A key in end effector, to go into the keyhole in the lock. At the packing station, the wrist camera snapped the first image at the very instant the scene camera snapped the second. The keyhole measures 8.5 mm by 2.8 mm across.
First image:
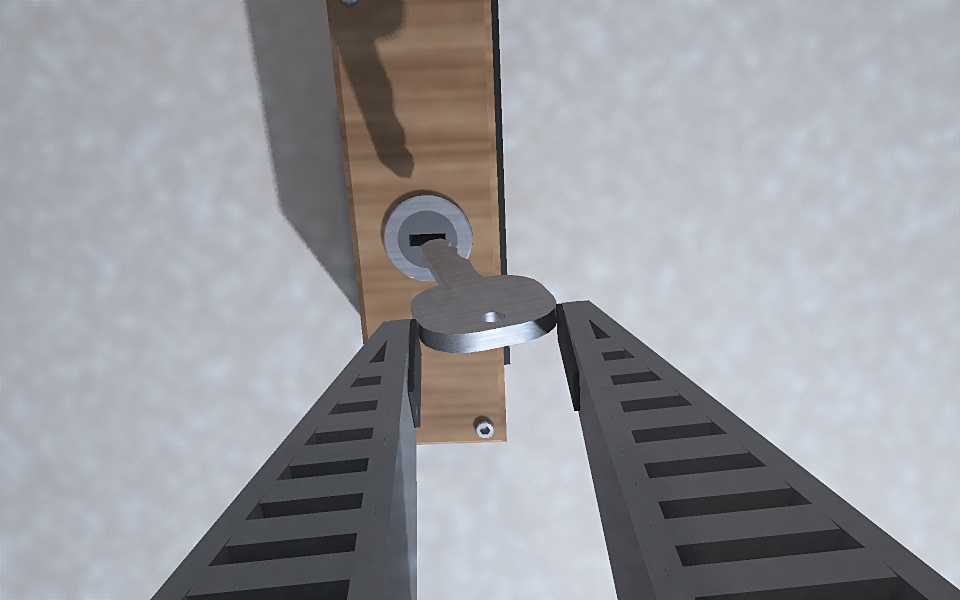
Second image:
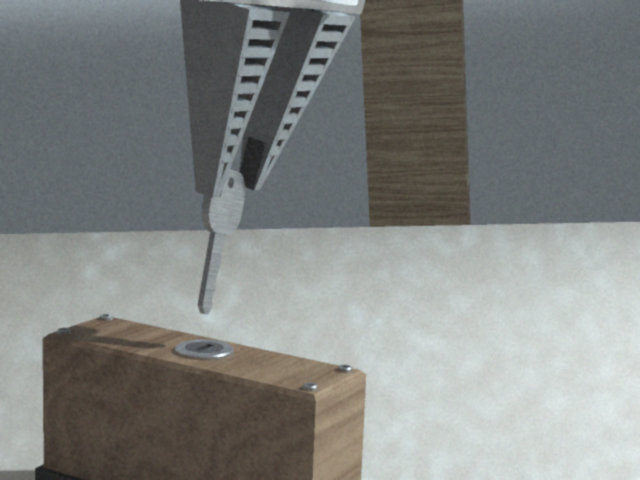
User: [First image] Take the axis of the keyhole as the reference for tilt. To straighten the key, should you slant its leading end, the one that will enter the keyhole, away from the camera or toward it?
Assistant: toward
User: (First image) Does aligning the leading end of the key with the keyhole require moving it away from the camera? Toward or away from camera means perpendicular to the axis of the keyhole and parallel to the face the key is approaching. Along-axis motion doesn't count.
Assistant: Yes
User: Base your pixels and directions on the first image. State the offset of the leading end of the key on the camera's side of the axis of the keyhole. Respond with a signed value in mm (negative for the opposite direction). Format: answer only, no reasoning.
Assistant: +3
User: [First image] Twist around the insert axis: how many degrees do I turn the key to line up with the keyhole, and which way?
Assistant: 3°, clockwise
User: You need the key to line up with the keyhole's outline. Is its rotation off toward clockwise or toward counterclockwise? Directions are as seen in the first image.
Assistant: It's off toward counterclockwise.
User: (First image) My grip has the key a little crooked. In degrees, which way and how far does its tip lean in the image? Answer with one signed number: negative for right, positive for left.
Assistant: 14°
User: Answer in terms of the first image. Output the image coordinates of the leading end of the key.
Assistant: (435,244)
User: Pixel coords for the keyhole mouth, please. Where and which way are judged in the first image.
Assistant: (427,239)
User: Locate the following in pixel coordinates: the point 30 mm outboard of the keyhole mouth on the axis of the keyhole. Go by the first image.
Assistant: (416,283)
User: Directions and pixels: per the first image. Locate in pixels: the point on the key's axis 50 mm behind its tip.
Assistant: (497,331)
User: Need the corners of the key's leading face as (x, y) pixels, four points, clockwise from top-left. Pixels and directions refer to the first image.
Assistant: (429,240), (440,238), (441,248), (430,250)
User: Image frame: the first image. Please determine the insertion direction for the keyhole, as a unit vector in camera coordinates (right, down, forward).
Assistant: [0.01, -0.36, 0.93]
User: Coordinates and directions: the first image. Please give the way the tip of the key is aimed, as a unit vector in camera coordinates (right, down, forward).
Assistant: [-0.25, -0.34, 0.91]
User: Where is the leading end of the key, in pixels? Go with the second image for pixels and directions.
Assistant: (204,313)
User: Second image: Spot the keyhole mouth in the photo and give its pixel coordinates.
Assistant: (204,347)
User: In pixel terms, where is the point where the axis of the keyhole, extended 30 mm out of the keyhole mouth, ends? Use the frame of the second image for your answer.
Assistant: (206,265)
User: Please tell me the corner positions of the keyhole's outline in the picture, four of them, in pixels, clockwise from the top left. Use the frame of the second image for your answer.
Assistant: (194,349), (207,343), (214,345), (200,351)
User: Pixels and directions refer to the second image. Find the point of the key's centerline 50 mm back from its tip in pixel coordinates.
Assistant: (228,176)
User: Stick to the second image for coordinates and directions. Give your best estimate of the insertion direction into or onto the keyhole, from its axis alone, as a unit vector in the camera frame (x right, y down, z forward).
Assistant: [-0.04, 0.98, 0.21]
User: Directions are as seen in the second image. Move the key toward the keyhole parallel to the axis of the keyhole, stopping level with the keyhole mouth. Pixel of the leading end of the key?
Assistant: (203,344)
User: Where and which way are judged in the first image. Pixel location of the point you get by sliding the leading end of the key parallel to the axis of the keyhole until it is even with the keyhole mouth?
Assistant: (438,229)
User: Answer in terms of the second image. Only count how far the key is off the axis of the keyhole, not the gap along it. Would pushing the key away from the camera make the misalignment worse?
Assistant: Yes
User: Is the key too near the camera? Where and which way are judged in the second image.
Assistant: No
